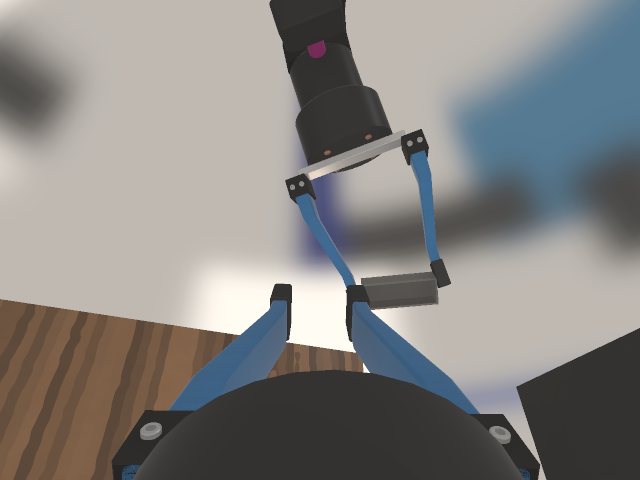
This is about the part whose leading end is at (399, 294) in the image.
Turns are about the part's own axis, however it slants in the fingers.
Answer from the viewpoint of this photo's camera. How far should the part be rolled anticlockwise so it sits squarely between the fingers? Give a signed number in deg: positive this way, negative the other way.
14
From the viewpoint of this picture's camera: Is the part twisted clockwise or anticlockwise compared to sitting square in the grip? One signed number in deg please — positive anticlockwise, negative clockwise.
-14
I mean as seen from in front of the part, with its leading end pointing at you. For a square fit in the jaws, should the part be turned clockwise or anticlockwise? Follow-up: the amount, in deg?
Anticlockwise, 14°
